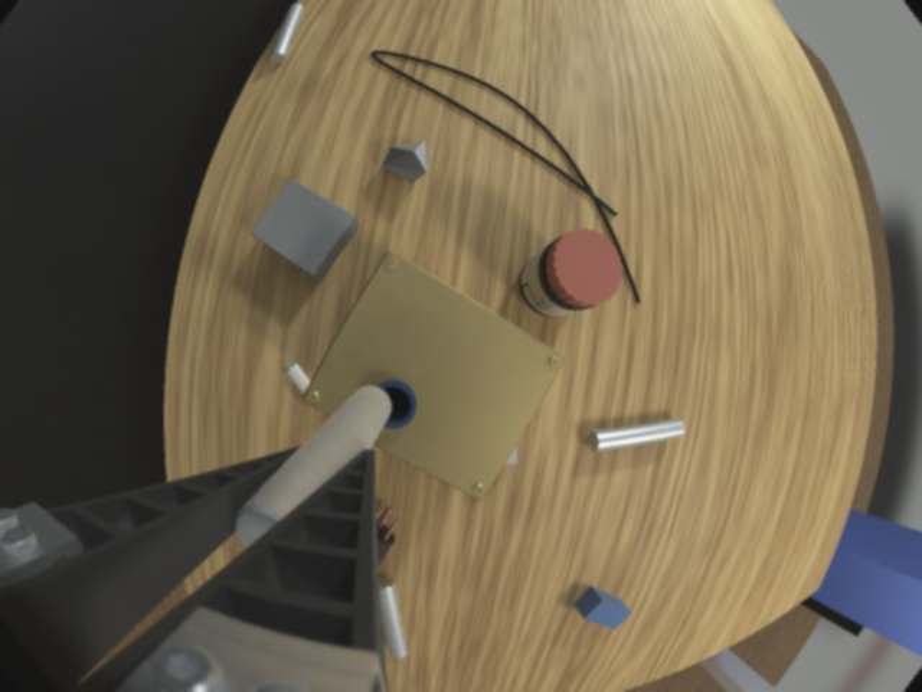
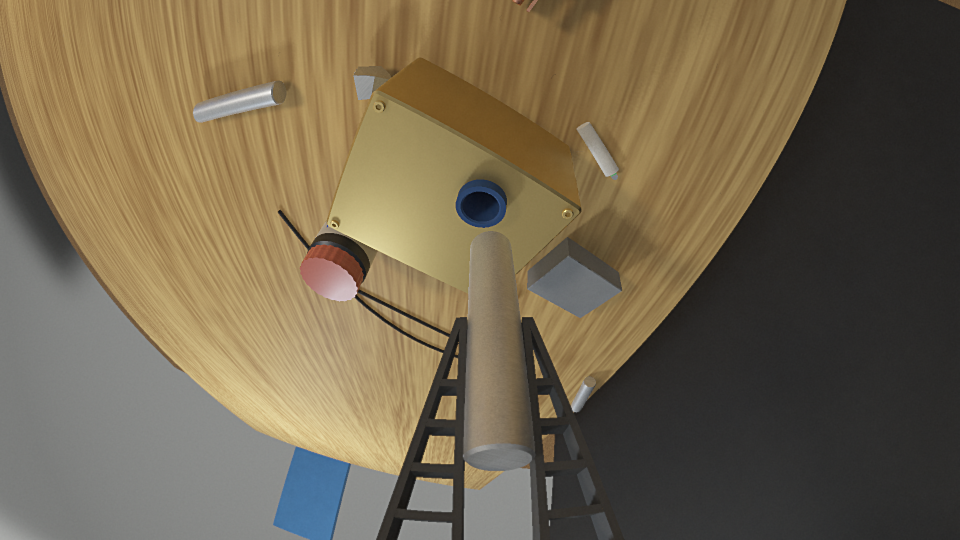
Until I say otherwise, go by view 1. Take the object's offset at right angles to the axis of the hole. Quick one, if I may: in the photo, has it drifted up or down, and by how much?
Up, 3.4 mm

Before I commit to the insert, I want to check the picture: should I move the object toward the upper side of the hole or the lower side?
Move it toward the lower side in the picture.

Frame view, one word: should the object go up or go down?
down

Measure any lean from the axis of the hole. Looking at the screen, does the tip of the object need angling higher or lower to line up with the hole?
Lower

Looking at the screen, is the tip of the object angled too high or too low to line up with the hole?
Too high

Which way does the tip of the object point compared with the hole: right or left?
Right

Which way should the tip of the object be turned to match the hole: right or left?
Left

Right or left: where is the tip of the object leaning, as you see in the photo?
right

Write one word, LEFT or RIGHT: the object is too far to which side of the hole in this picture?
LEFT

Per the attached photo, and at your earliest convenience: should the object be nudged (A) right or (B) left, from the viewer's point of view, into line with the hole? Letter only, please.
A

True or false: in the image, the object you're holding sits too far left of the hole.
True
